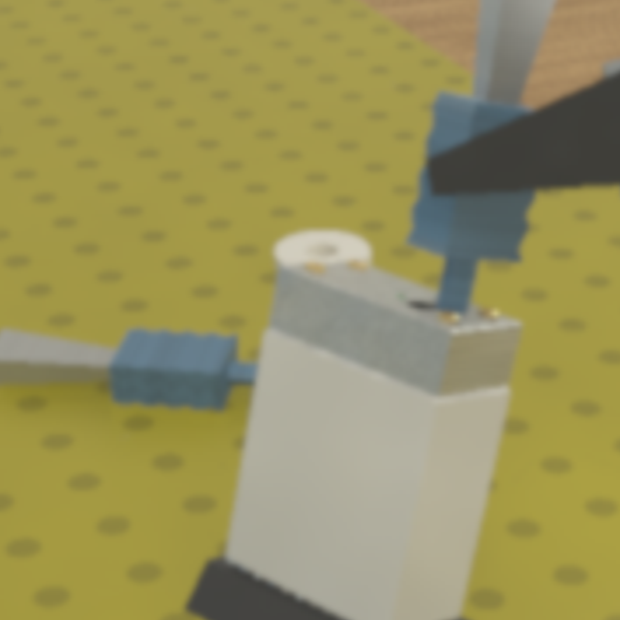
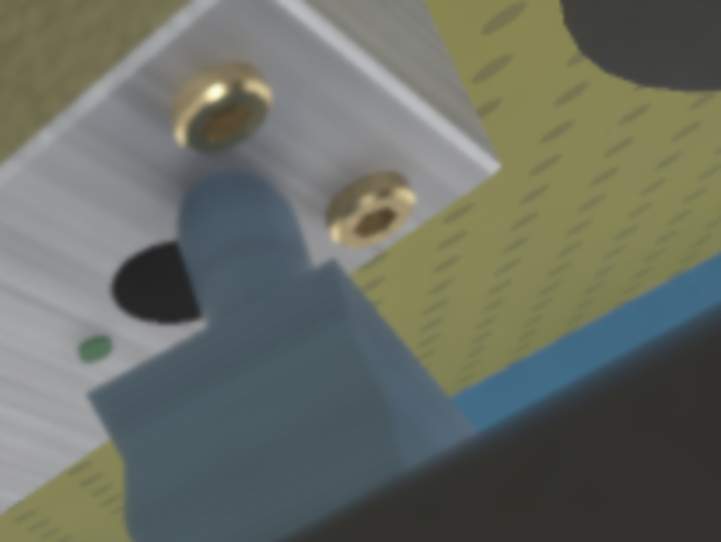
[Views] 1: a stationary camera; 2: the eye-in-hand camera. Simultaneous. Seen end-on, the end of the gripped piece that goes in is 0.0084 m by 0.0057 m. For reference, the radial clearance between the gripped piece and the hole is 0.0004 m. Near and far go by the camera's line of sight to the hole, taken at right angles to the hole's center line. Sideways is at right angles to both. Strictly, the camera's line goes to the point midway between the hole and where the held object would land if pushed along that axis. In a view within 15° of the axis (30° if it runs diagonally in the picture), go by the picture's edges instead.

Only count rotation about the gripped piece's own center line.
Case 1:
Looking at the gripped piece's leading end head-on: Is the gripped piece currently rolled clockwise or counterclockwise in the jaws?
counterclockwise

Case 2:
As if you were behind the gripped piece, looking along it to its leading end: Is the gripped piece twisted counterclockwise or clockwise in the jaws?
clockwise
